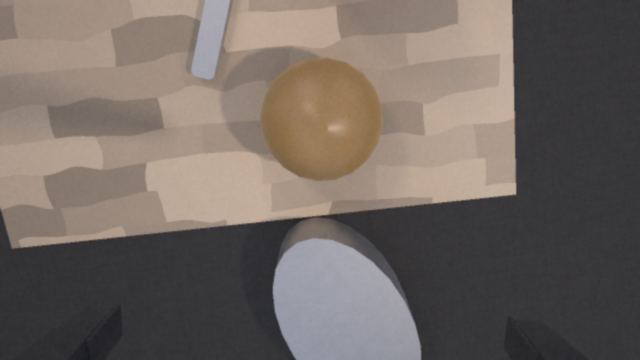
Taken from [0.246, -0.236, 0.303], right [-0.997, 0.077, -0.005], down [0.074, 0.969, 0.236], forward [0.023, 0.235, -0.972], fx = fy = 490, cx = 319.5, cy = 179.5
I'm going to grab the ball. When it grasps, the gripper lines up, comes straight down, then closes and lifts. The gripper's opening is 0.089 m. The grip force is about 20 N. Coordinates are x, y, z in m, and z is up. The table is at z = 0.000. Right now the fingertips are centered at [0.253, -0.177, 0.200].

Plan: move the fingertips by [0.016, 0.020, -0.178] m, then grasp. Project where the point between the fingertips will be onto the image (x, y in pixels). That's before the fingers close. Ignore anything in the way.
[295, 201]

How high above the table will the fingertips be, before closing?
0.022 m

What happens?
The fingers miss it, and close on air.

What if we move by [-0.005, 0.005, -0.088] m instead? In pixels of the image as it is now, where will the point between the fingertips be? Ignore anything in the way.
[330, 223]

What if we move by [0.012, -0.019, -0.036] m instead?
[271, 207]

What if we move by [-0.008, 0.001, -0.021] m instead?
[343, 284]

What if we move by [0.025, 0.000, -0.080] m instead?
[253, 223]
